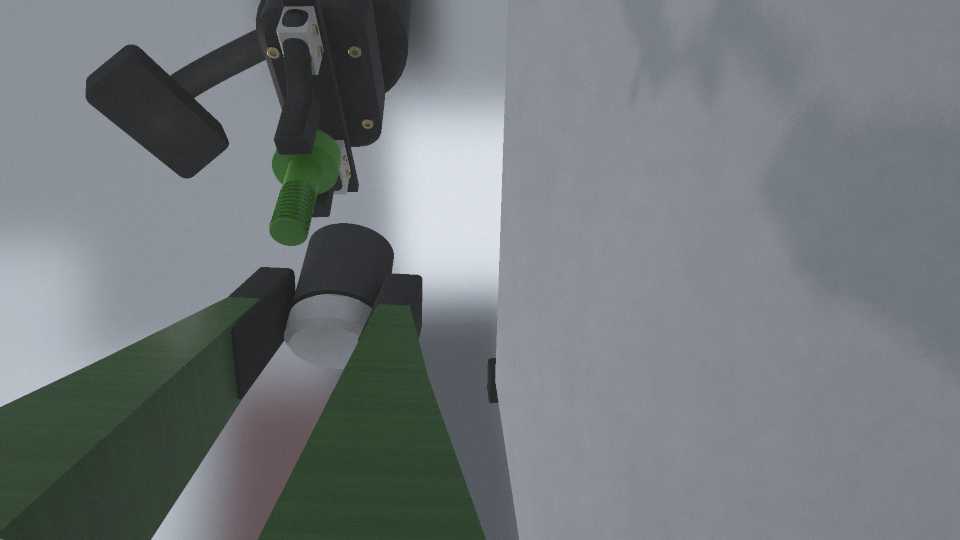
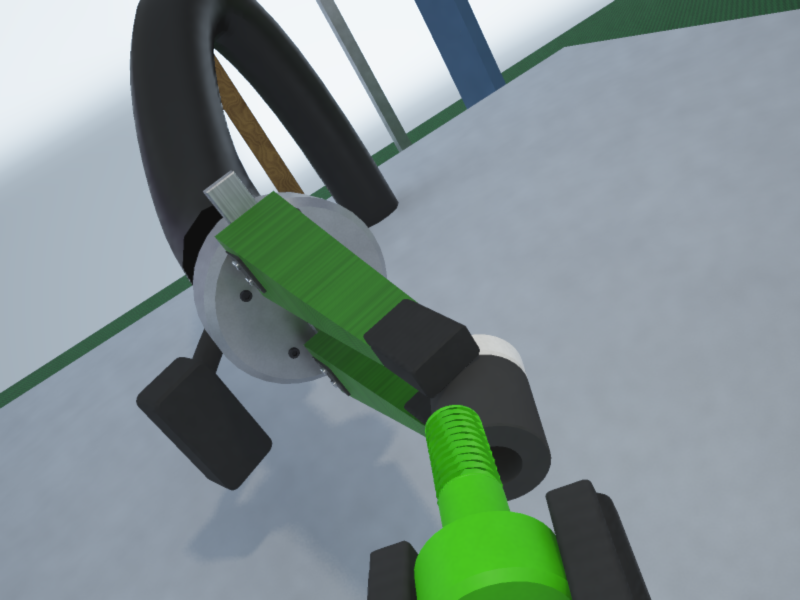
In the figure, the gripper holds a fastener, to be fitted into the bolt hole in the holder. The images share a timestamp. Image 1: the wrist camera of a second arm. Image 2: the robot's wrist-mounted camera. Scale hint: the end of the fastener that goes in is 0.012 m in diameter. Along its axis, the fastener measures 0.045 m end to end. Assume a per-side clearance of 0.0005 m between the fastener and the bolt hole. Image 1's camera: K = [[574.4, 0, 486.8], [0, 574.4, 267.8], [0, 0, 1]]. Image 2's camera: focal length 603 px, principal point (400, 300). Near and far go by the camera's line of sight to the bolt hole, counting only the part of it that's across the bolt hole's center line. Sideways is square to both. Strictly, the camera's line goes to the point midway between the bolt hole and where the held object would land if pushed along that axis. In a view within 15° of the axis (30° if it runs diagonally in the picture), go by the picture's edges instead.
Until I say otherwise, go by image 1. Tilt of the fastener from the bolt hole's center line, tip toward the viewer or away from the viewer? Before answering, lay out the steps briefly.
Tip at (288, 233)
30 mm back along its center line: (303, 176)
If it were straight, that would be at (307, 169)
The difference has a component of 7.4 px away from the viewer
At about 2.04 px/mm, that's 7.4 / 2.04 = 3.6 mm
Its tail end leans asin(3.6 / 30) = 7° that way, so its tip points toward the viewer
=> Toward

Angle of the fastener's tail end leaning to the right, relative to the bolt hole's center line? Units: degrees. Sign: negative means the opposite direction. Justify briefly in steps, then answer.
Tip at (288, 233)
30 mm back along its center line: (303, 176)
If it were straight, that would be at (307, 169)
The difference has a component of 2.6 px to the left
At about 3.03 px/mm, that's 2.6 / 3.03 = 0.9 mm
Its tail end leans asin(0.9 / 30) = 2° that way, so its tip points to the right
=> -2

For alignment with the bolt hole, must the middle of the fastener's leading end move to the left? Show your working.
Tip at (288, 233), bolt hole at (352, 250)
Gap along the axis ≈ 5.5 mm
Pushed straight in, it lands at (284, 246)
Its miss has a component of 66.9 px to the left
Scale that way ≈ 3.37 px/mm
Offset = 66.9 / 3.37 = 19.9 mm
=> No
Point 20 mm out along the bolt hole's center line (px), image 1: (361, 205)
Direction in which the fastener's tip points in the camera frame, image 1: [0.06, 0.71, -0.70]
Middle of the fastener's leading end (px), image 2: (452, 427)
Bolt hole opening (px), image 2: (494, 466)
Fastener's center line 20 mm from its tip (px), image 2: (471, 499)
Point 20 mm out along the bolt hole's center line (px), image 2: (509, 543)
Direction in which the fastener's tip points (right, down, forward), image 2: [-0.08, -0.44, 0.90]
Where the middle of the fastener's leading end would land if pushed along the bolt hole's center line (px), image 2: (450, 408)

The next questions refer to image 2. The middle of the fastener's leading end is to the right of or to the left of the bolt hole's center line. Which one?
Left
